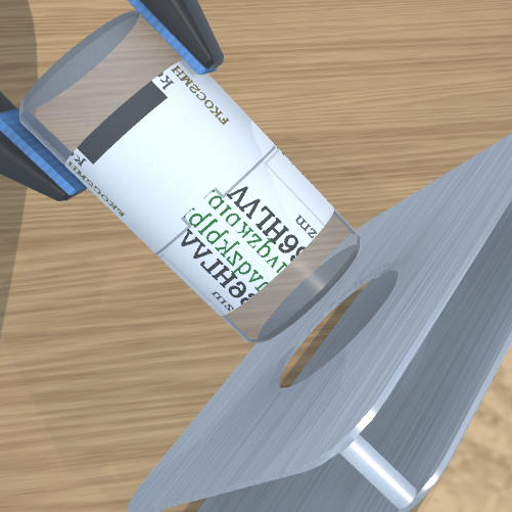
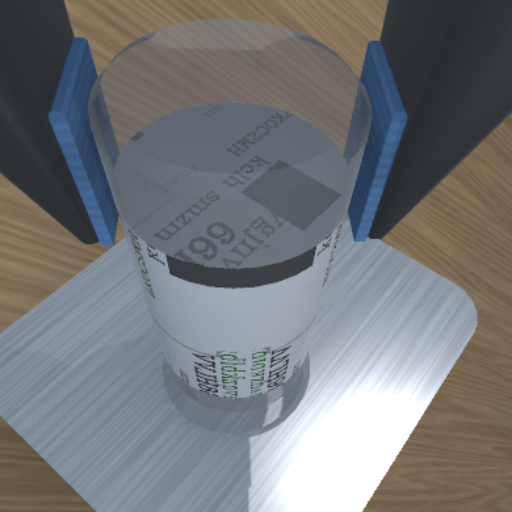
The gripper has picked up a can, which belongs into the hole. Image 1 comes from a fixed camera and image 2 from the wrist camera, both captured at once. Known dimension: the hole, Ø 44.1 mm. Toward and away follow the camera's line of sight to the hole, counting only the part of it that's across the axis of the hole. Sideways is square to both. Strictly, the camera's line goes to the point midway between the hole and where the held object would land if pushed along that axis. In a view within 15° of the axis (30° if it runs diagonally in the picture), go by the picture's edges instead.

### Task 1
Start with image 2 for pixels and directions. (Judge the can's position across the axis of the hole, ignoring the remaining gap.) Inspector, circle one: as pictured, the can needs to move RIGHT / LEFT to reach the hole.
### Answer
Left

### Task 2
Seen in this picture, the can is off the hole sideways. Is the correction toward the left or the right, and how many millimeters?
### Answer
Toward the left, 1 mm

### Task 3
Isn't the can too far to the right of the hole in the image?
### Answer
Yes
